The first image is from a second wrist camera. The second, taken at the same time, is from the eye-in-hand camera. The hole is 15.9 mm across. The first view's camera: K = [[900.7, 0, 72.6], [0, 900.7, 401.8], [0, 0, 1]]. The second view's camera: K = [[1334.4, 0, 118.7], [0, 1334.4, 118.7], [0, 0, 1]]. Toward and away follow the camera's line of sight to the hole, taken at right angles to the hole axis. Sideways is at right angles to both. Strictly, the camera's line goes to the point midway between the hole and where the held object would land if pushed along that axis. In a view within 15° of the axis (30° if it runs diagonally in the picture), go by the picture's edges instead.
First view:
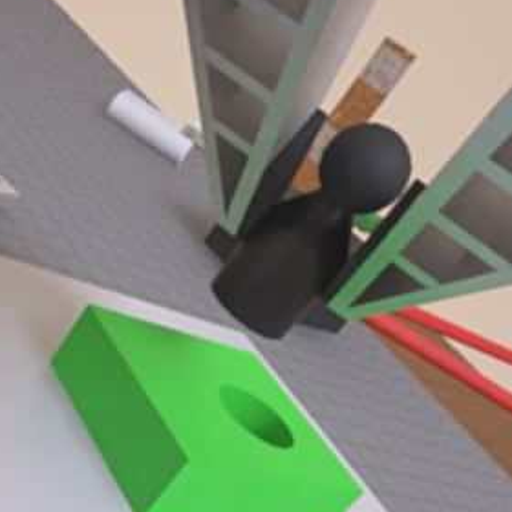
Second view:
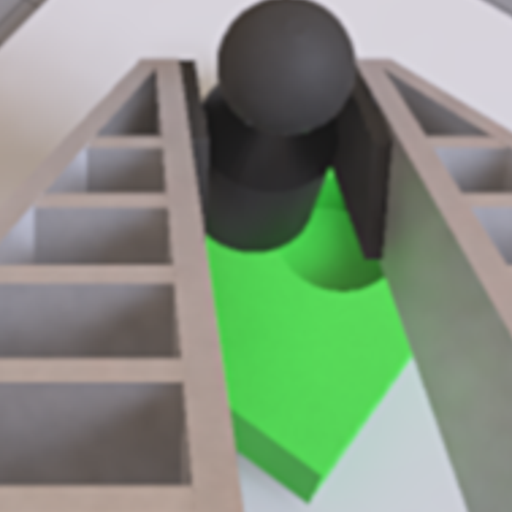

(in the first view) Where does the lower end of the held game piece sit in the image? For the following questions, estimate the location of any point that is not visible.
(245, 311)
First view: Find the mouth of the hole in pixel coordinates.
(256, 416)
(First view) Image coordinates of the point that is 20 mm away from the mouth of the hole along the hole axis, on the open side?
(330, 327)
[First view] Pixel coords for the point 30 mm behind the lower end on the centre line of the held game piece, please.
(370, 161)
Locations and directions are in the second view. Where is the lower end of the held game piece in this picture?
(249, 195)
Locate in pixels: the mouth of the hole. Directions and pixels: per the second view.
(338, 233)
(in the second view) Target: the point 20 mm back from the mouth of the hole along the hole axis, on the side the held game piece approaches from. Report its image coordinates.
(363, 157)
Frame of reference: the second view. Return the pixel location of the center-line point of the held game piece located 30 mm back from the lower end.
(287, 57)
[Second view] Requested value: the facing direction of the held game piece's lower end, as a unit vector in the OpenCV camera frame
[-0.04, 0.49, 0.87]
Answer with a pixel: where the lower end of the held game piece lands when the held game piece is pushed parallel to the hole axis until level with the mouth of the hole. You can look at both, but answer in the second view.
(239, 245)
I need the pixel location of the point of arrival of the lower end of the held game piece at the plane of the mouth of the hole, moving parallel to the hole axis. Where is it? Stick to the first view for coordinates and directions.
(197, 374)
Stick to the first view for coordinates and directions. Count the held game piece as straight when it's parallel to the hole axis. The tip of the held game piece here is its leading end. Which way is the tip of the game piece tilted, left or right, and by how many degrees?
Left, 2 degrees
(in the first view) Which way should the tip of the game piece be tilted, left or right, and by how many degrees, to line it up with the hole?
Right, 2 degrees
